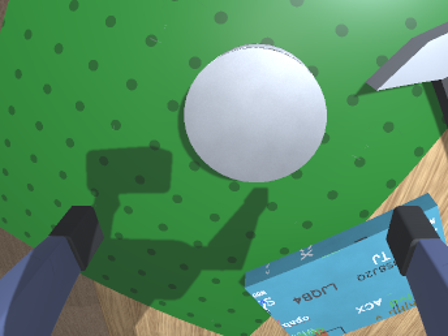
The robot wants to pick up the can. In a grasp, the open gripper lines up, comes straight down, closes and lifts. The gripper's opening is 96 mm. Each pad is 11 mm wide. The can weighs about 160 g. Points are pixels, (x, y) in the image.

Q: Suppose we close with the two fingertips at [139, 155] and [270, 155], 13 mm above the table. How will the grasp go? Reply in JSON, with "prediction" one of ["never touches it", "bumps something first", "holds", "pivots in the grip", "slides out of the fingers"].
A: {"prediction": "bumps something first"}
